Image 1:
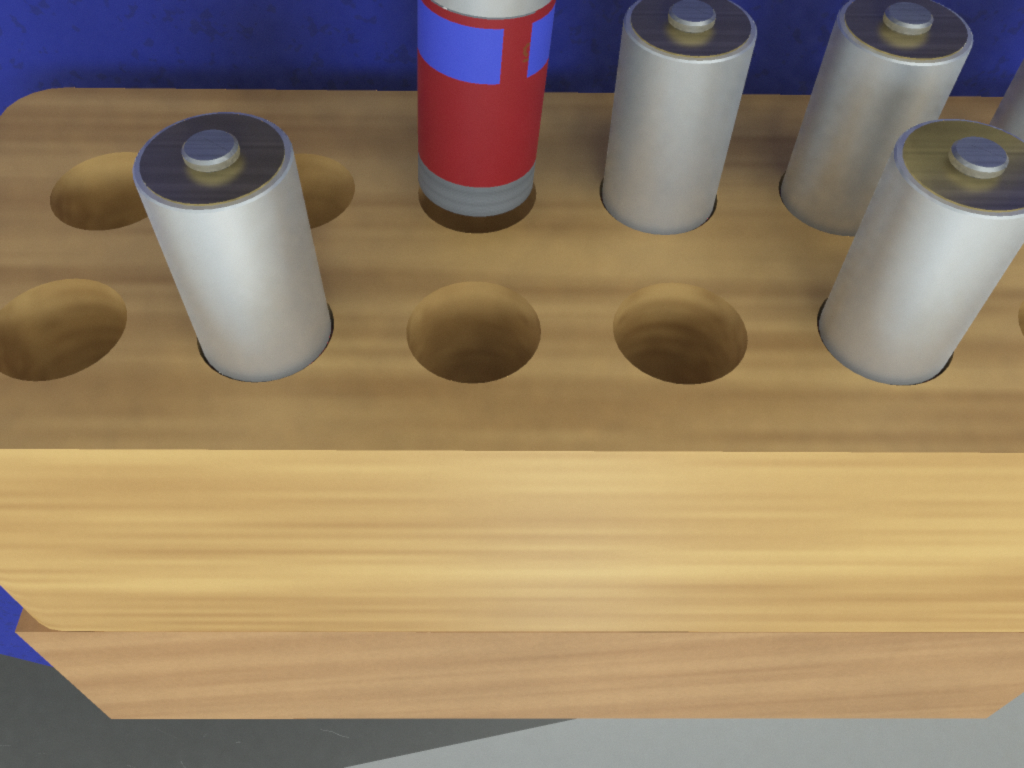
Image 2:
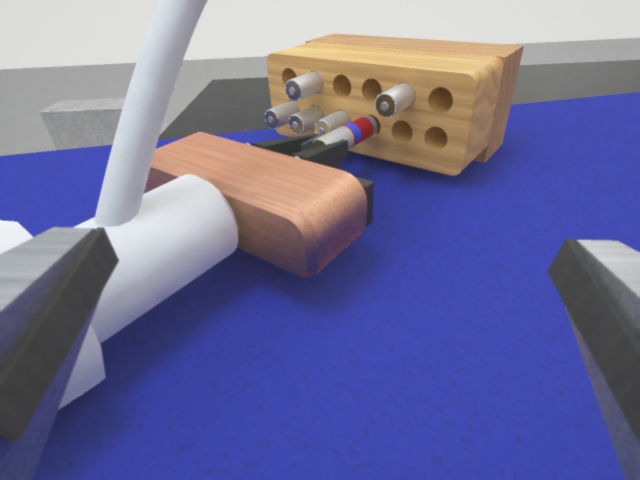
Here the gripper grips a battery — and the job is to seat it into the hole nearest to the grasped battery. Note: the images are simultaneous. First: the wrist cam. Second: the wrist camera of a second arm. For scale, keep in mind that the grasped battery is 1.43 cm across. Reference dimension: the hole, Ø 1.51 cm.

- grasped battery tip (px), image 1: (475, 179)
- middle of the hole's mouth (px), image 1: (477, 192)
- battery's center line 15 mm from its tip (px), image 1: (482, 73)
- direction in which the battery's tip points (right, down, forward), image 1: [-0.08, 0.61, 0.79]
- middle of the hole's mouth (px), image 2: (370, 125)
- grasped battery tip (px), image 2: (368, 125)
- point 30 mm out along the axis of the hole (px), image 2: (346, 140)
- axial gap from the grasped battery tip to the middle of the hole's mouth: 3 mm
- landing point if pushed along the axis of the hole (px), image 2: (371, 124)
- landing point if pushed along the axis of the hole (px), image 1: (475, 199)
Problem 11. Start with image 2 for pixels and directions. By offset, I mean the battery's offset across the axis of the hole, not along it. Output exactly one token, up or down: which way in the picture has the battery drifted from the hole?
up
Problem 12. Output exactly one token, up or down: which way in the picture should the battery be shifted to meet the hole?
down
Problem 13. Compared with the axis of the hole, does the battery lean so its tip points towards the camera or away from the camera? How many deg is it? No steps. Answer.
3 degrees towards
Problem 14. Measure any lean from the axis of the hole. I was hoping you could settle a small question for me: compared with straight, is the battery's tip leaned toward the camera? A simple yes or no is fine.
Yes
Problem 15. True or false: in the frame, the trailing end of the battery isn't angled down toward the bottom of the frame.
True
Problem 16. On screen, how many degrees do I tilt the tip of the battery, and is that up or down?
2°, up
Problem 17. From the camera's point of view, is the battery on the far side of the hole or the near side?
The near side
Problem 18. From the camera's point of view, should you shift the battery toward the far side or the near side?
The far side
